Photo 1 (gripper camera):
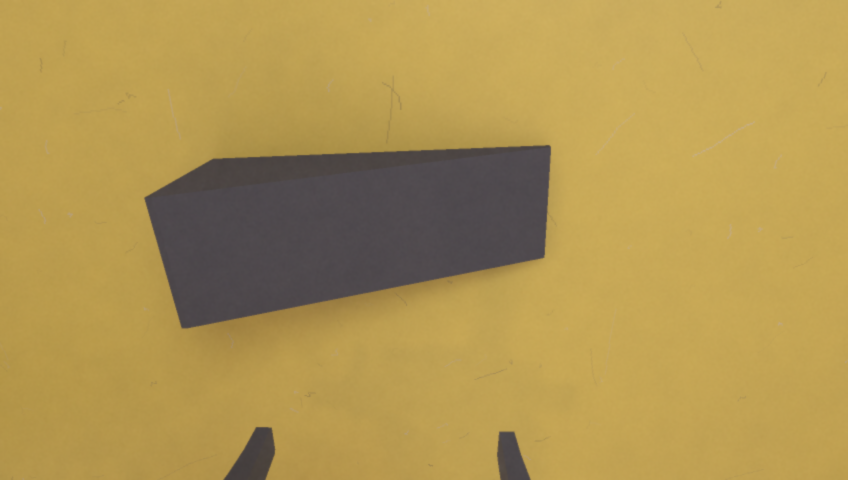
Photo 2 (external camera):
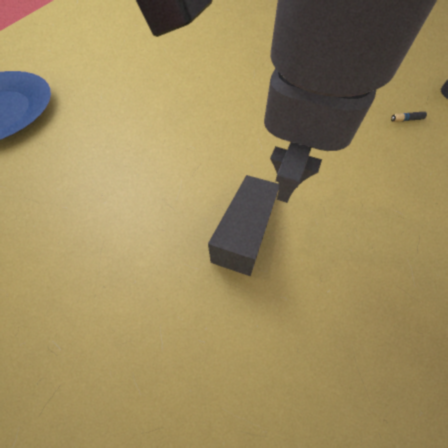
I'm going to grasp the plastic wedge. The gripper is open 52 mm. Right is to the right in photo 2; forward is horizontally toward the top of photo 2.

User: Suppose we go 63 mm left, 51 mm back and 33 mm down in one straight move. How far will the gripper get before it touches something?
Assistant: All the way
